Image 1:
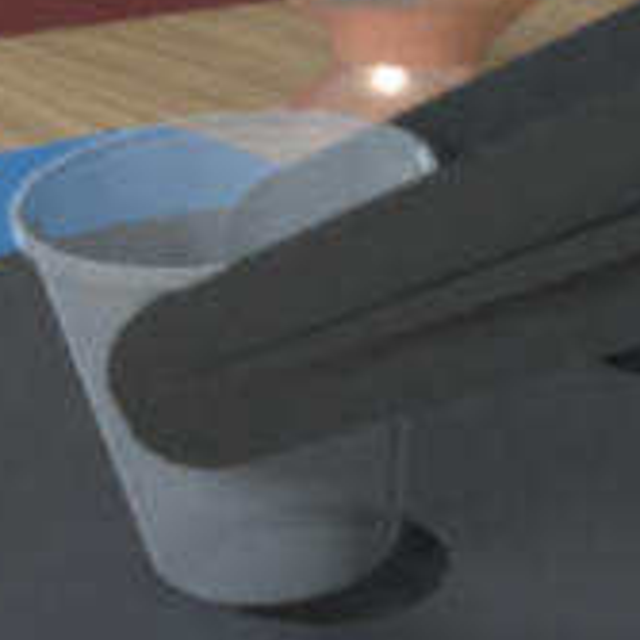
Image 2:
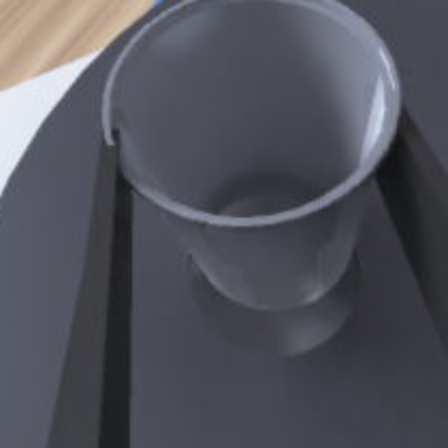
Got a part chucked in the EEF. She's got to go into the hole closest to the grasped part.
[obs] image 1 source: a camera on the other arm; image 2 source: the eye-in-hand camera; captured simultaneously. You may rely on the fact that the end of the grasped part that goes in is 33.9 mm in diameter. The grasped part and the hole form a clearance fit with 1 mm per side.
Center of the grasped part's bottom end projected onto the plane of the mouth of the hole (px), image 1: (276, 551)
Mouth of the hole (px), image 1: (318, 559)

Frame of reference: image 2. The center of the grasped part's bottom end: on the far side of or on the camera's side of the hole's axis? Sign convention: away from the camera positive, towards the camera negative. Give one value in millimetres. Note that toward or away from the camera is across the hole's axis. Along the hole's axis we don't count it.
6

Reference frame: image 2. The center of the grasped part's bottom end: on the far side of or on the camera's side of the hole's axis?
Far side

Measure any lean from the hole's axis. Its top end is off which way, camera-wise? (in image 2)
Away from the camera.
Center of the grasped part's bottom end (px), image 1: (276, 535)
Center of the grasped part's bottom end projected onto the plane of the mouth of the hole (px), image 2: (273, 236)
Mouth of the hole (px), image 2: (273, 265)
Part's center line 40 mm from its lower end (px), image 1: (235, 259)
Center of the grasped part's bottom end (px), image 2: (273, 232)
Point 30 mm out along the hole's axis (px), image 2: (276, 200)
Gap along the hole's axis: 2 mm
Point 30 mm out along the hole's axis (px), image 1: (318, 350)

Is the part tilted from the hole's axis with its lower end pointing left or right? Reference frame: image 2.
Right

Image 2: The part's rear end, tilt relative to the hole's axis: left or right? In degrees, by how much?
Left, 7 degrees
